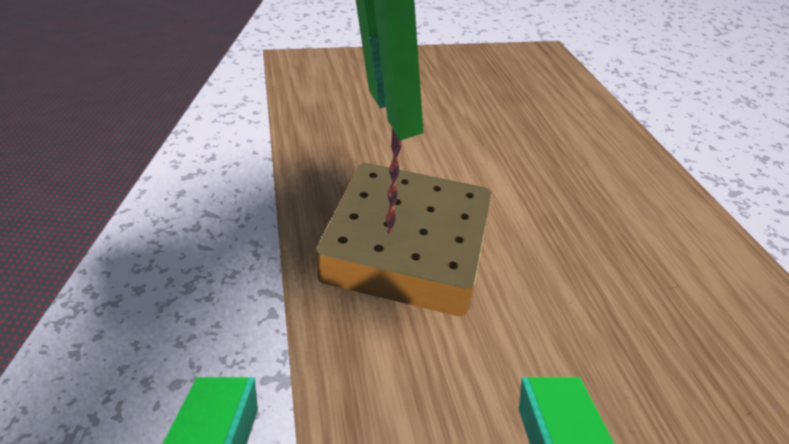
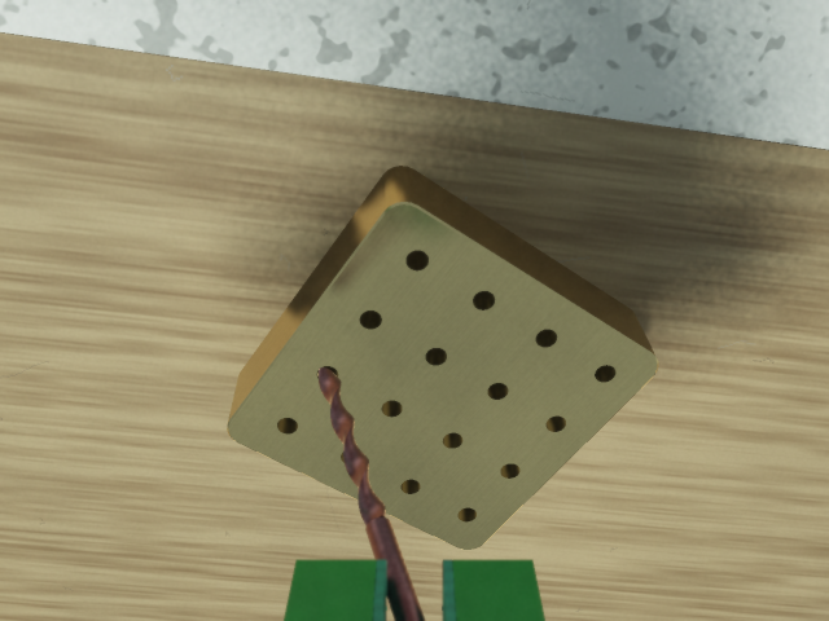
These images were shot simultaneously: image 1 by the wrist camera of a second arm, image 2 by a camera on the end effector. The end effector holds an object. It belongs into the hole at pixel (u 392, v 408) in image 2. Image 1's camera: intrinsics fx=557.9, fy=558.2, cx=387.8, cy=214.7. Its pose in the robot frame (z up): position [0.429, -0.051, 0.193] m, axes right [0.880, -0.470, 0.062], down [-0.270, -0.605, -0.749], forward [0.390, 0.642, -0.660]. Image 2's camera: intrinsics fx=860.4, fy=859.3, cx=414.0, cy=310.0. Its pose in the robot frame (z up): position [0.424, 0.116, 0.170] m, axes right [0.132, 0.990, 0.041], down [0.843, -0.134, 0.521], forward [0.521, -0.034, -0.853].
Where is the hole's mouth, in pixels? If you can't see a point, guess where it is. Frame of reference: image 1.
(423, 231)
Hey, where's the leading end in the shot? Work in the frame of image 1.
(389, 231)
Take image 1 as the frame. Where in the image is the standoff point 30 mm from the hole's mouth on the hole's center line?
(430, 180)
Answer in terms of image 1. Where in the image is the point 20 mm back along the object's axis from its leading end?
(393, 186)
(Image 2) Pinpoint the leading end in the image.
(326, 373)
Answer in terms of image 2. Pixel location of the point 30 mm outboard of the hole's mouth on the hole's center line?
(394, 505)
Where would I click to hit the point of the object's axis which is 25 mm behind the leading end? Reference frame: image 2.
(358, 467)
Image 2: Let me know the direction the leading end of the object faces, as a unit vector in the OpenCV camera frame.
[-0.29, -0.58, 0.76]
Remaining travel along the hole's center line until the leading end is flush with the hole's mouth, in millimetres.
17 mm
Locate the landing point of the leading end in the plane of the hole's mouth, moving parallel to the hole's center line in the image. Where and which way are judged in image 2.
(330, 324)
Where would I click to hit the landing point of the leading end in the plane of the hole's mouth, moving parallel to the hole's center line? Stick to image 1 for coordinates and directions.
(387, 260)
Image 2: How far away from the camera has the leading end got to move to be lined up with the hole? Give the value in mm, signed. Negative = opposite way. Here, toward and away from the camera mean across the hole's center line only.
22
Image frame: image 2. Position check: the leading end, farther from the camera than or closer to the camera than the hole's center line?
Closer
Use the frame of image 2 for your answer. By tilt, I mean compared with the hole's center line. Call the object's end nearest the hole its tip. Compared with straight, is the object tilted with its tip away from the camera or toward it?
It's tilted with its tip toward the camera.
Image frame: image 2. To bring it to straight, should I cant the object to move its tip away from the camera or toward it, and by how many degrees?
Tip away from the camera, 5.1°
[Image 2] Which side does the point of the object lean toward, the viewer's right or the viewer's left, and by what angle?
The viewer's left, 14.8°
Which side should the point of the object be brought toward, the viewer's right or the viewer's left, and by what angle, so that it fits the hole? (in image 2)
The viewer's right, 14.8°
